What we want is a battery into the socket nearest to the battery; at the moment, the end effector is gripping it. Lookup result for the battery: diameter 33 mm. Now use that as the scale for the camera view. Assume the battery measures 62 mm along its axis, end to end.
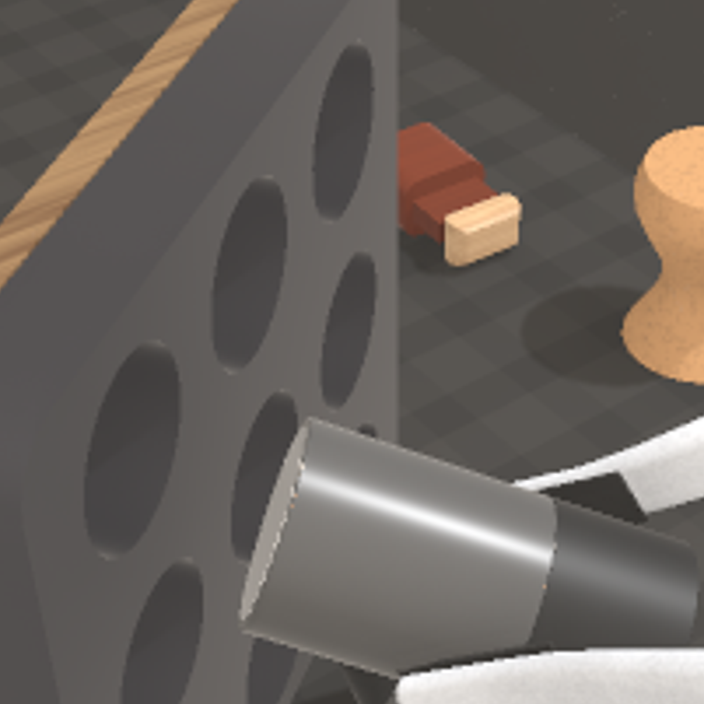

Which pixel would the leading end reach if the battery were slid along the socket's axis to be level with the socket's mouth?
(122, 487)
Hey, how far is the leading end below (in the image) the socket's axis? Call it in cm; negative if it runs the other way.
0.58
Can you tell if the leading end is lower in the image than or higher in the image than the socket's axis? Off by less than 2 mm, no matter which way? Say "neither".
Lower
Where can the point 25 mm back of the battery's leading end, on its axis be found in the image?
(431, 573)
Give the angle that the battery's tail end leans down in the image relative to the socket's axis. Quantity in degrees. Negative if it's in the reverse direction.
5
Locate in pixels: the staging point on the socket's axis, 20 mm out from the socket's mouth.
(258, 479)
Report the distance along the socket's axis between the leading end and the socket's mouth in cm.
2.41 cm
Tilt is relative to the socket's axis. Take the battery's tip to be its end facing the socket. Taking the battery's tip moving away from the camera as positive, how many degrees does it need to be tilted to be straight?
22°
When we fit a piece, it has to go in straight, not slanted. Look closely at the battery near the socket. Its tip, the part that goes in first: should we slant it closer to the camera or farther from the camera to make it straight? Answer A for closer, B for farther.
B
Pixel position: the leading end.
(272, 522)
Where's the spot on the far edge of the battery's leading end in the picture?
(263, 516)
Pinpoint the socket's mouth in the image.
(134, 450)
